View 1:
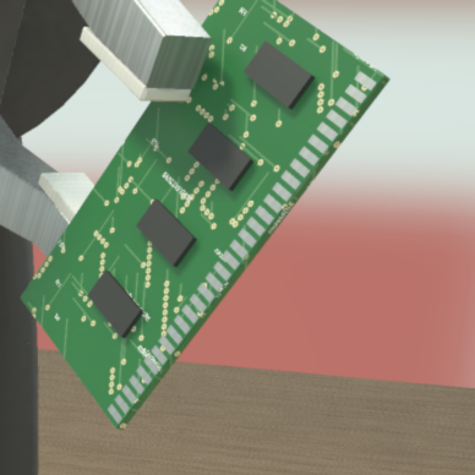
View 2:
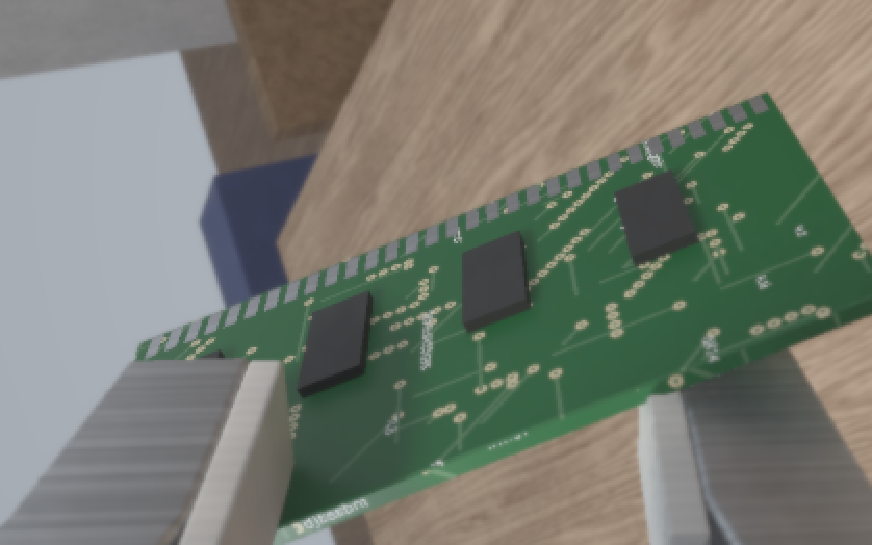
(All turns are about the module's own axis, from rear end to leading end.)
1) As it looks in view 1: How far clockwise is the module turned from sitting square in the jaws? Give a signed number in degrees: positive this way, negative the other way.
22
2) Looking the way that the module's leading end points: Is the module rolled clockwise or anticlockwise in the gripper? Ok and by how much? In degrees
anticlockwise, 22°
